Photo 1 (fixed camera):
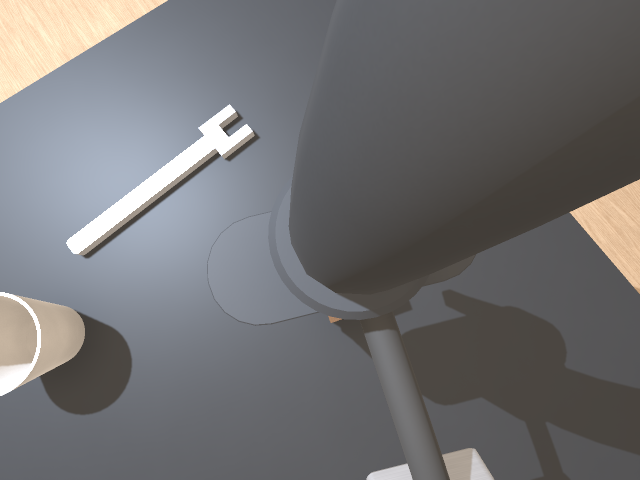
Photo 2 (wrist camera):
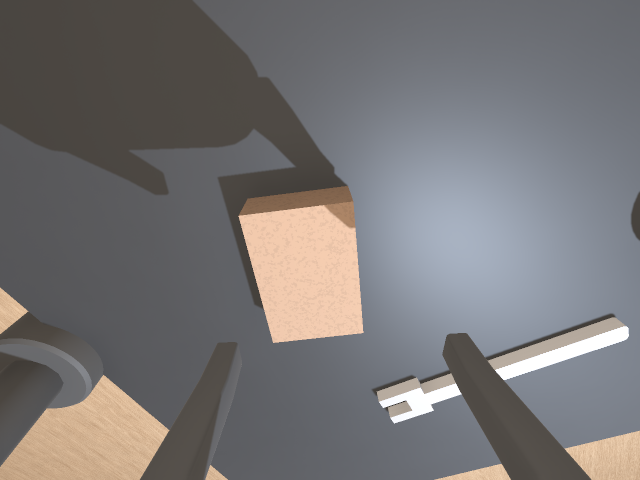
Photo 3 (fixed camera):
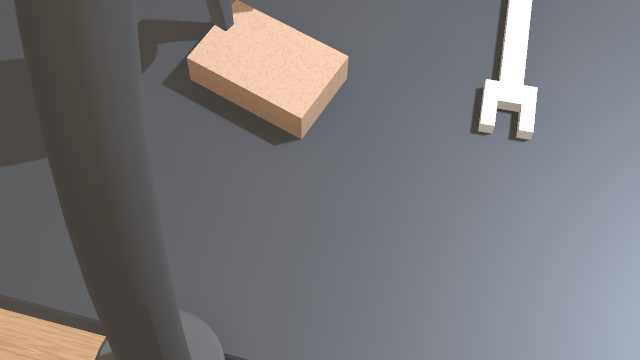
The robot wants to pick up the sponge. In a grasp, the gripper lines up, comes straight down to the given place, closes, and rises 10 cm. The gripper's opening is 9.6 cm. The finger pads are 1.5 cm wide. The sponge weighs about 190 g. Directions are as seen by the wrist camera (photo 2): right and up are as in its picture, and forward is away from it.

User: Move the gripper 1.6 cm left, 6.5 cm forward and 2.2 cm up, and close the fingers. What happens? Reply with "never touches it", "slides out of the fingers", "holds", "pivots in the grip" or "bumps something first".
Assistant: never touches it

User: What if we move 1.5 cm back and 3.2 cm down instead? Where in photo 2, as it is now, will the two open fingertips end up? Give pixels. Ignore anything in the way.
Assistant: [231, 443] and [458, 434]

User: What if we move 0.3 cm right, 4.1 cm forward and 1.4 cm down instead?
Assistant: [262, 351] and [420, 345]

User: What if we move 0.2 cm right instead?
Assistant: [244, 353] and [447, 345]

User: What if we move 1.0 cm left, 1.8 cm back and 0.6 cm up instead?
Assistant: [203, 356] and [437, 346]
